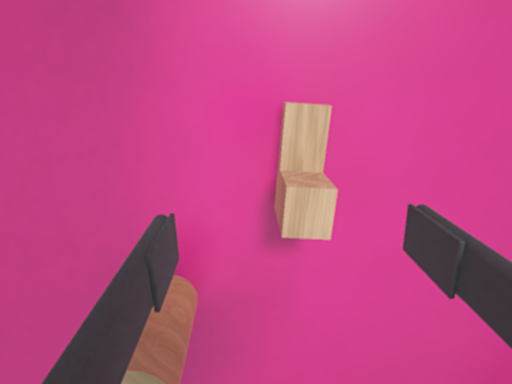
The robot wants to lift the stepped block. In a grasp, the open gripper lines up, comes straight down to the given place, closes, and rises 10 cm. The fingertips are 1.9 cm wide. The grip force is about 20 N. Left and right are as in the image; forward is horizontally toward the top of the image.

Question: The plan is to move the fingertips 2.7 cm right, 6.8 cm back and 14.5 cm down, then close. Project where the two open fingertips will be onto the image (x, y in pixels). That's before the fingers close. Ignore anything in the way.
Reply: [247, 234] and [348, 229]

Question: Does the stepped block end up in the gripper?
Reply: No.
